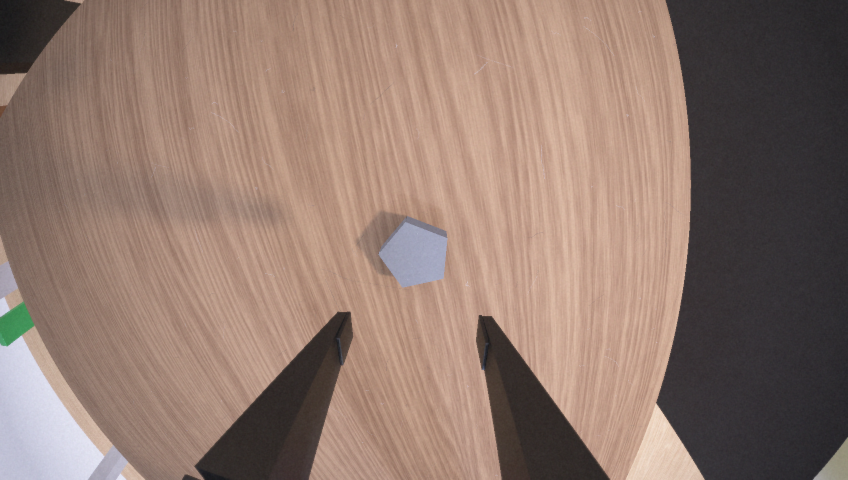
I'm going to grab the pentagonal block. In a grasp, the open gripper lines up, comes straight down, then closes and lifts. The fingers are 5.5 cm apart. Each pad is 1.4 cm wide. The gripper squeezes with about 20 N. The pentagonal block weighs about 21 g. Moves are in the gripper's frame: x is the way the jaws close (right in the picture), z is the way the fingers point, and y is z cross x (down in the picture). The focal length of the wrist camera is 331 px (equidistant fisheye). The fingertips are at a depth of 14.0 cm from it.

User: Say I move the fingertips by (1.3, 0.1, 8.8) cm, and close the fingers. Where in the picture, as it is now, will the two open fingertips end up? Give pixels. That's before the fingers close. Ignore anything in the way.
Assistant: (398, 254) and (479, 256)

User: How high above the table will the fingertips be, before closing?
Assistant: 1.1 cm

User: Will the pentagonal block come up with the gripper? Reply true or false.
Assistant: false
